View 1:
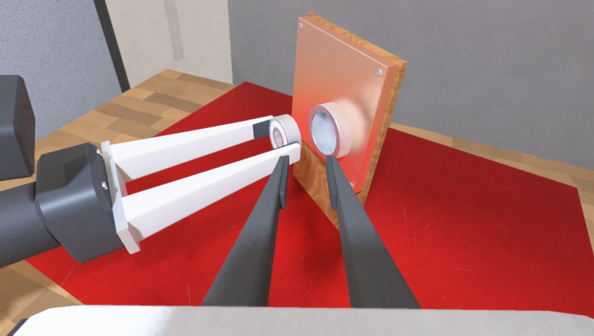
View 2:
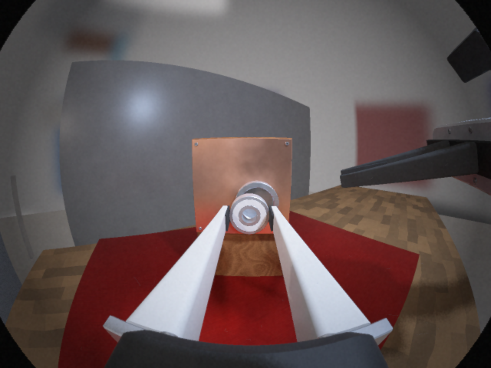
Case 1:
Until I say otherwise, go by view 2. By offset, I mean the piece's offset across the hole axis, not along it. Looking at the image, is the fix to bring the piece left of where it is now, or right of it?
The fix is to bring it right.
